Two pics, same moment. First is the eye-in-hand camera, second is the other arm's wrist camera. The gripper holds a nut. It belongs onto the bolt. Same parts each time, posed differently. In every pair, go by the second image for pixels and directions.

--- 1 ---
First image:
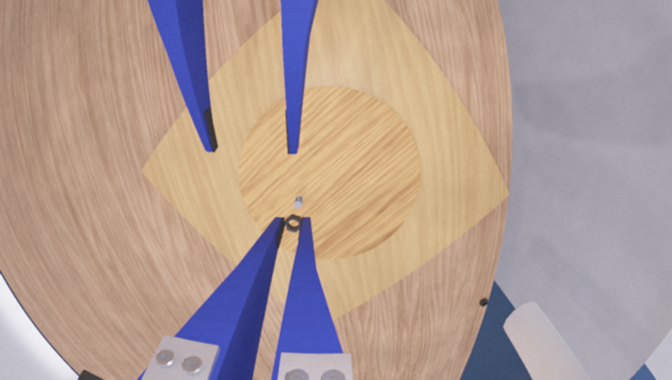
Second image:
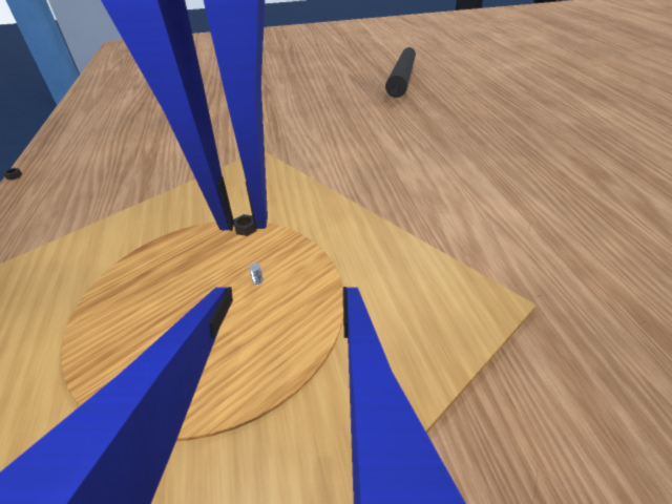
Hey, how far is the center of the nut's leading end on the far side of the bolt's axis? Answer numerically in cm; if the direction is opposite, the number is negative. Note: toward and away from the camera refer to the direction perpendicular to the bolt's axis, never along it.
0.00
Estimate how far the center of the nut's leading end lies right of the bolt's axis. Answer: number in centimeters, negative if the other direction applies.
0.00
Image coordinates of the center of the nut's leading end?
[246, 229]
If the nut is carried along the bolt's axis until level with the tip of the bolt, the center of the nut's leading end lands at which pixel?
[254, 266]

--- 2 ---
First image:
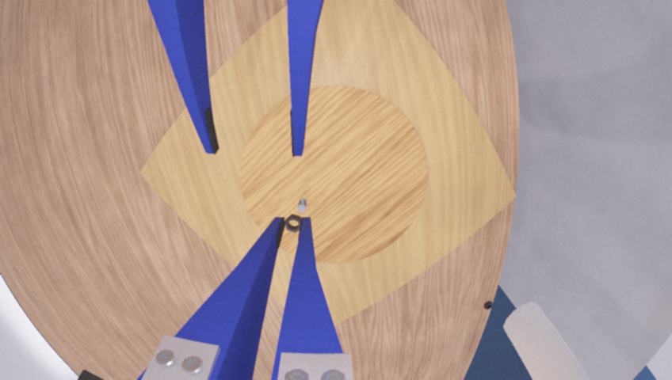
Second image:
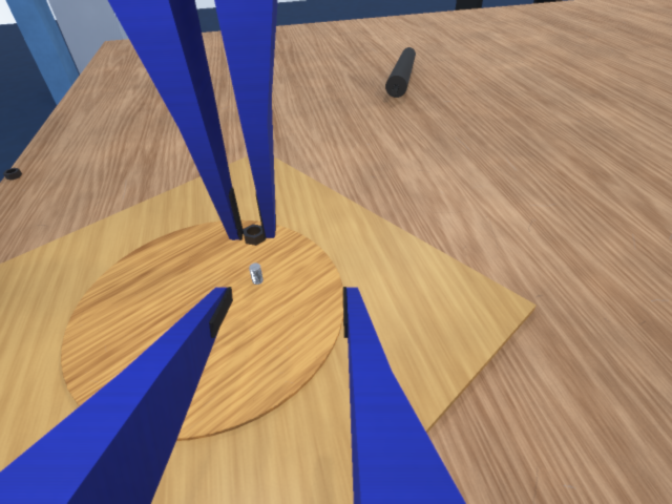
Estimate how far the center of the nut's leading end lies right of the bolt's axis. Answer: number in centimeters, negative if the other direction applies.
0.31
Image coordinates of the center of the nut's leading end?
[255, 239]
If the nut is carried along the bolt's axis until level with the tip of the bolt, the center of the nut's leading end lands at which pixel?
[260, 266]

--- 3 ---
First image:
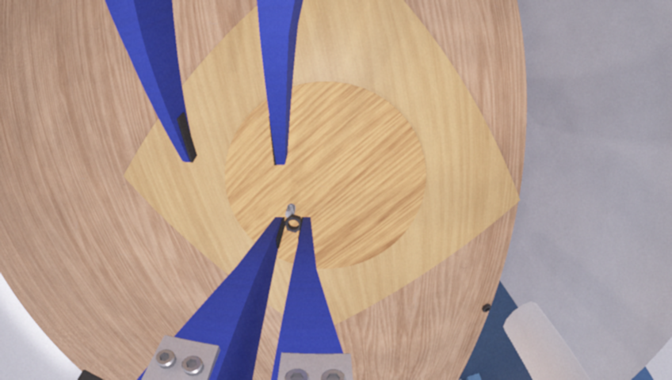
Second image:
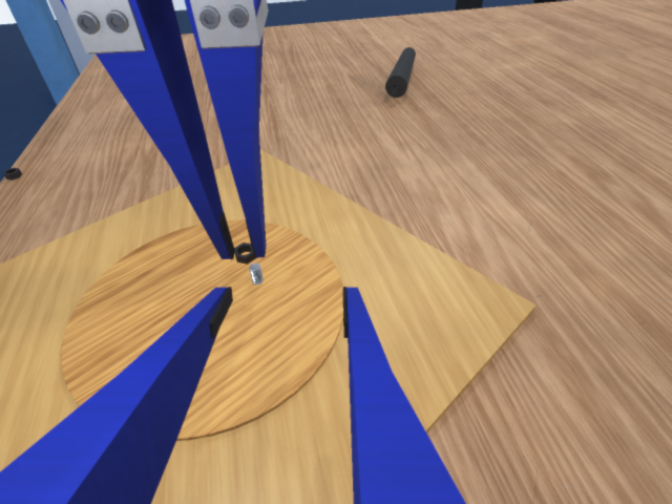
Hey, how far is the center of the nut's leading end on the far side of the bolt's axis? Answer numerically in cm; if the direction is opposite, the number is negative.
0.23
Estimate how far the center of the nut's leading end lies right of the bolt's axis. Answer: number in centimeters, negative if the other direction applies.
-0.30
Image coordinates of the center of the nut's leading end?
[246, 256]
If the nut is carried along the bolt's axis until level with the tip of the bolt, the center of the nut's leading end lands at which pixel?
[248, 265]

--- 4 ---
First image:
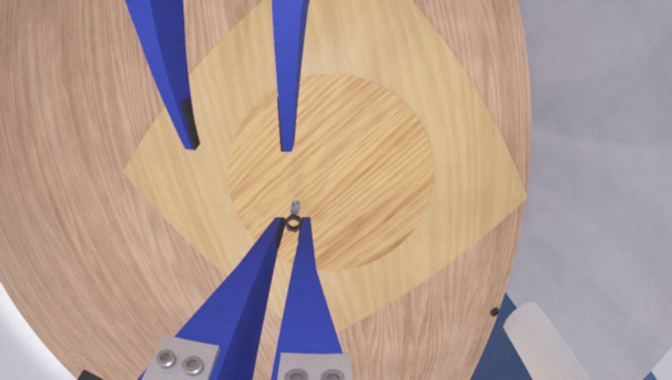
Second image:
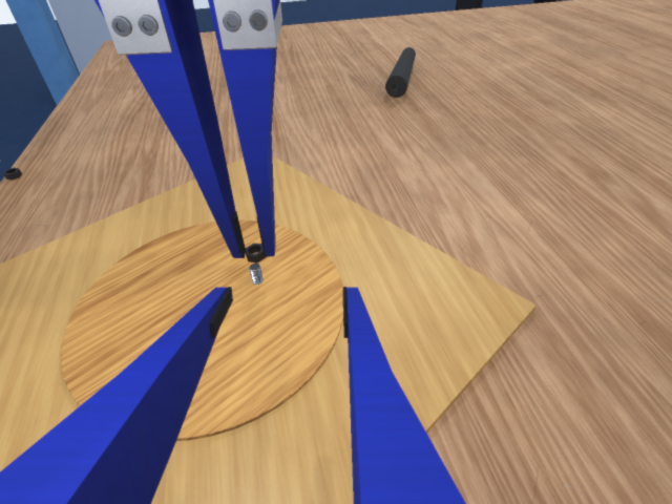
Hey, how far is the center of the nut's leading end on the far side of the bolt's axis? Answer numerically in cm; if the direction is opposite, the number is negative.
0.63
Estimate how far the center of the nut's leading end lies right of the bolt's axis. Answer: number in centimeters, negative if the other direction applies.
0.22
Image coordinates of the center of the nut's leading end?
[256, 256]
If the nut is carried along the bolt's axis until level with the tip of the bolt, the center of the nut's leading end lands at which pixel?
[257, 257]
